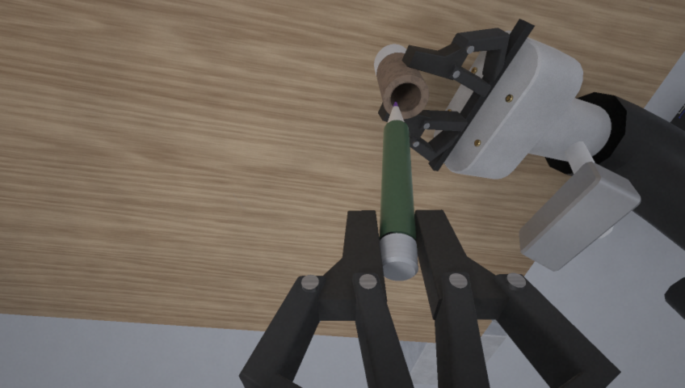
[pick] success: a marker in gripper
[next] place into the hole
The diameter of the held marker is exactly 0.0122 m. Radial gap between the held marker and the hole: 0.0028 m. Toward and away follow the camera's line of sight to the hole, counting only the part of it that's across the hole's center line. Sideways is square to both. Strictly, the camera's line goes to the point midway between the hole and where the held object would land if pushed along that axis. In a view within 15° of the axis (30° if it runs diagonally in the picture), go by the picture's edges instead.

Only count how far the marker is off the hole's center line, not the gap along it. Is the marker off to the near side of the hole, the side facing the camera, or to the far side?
near
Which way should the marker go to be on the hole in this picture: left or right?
right
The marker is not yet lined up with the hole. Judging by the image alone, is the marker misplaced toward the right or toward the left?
Toward the left
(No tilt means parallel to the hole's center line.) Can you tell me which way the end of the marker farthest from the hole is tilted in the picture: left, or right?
Left
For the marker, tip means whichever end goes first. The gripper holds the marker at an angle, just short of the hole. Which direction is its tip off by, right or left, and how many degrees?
Right, 8 degrees
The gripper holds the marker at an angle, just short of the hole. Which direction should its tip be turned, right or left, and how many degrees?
Left, 8 degrees
